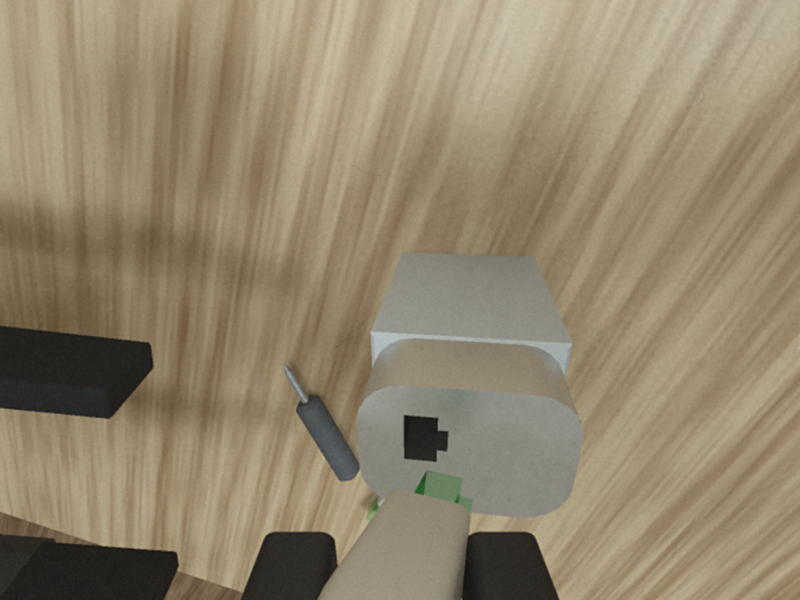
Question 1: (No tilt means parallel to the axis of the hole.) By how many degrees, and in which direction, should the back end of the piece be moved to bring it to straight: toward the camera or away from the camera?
25°, away from the camera
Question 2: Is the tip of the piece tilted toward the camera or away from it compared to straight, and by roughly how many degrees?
Away from the camera, 25°
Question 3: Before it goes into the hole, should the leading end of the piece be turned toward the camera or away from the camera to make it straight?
toward
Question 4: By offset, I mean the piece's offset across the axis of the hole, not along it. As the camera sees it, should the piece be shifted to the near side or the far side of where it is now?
the near side
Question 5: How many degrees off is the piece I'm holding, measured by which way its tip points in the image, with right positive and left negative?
10°
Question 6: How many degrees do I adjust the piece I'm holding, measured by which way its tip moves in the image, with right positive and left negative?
-10°
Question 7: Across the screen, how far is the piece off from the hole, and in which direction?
5 mm to the right
